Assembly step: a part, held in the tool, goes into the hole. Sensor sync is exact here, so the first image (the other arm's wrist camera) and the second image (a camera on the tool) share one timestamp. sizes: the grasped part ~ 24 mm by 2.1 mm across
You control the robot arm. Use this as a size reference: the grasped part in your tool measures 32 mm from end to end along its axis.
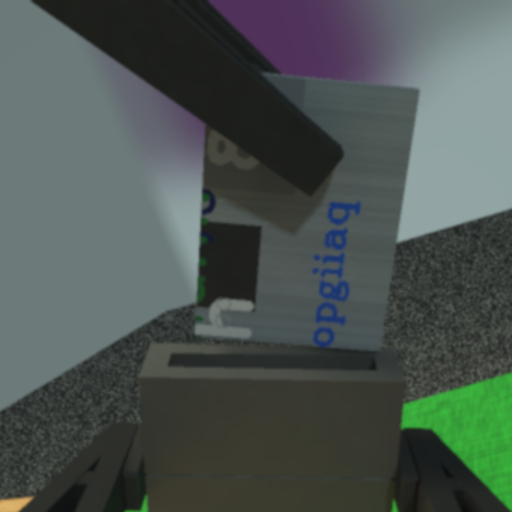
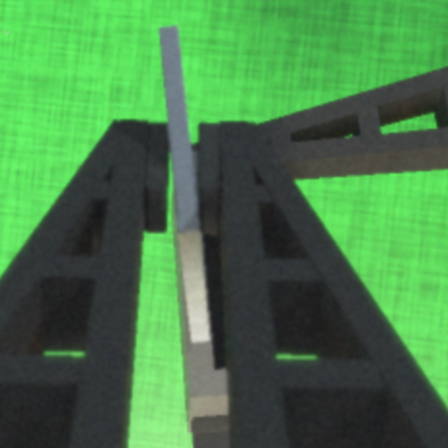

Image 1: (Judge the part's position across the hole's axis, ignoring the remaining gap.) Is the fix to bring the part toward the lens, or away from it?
Toward the lens, 3.8 mm.
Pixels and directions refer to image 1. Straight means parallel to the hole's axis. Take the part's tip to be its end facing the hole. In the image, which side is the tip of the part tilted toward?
Left
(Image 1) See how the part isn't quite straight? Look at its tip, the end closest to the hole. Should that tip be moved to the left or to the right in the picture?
Right
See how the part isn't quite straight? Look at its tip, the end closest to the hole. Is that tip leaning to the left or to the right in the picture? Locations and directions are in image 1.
Left
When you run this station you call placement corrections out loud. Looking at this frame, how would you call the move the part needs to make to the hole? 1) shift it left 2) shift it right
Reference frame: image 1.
1
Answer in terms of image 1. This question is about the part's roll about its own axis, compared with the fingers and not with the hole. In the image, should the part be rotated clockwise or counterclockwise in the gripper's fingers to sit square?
clockwise
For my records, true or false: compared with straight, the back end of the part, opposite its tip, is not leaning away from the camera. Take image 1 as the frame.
False
